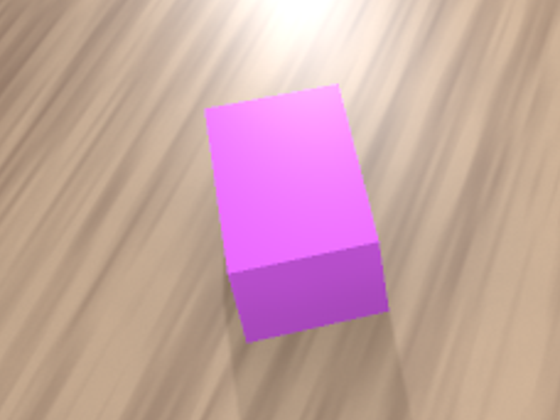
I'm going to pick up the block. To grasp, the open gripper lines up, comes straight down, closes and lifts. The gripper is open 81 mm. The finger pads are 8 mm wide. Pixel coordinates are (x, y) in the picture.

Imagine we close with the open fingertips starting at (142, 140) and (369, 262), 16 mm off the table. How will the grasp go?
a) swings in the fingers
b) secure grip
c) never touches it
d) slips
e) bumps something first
e
